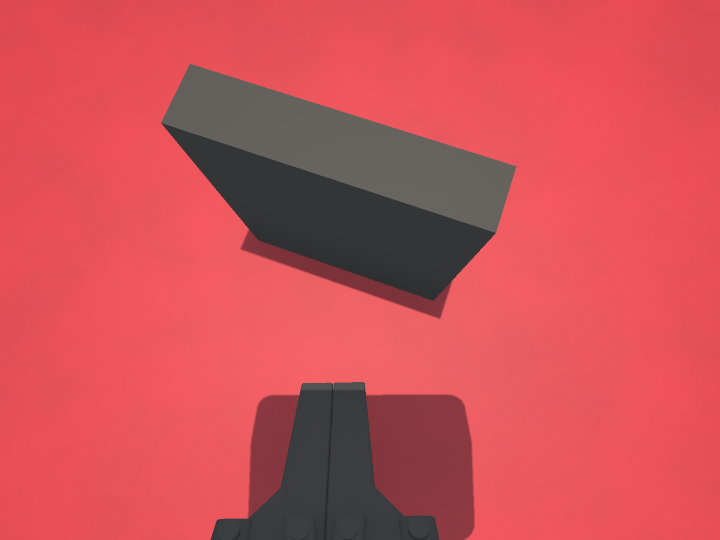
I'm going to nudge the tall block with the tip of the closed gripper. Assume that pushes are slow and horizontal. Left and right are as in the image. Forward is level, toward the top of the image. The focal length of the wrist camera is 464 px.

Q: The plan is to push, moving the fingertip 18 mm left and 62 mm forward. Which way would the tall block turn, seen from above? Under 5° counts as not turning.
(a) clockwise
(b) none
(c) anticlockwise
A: a

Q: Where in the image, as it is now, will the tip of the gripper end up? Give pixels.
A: [280, 196]

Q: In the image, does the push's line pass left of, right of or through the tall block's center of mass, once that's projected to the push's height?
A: Left of it

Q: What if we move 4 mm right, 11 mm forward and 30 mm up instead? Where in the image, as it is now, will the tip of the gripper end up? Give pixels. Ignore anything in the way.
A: [340, 349]
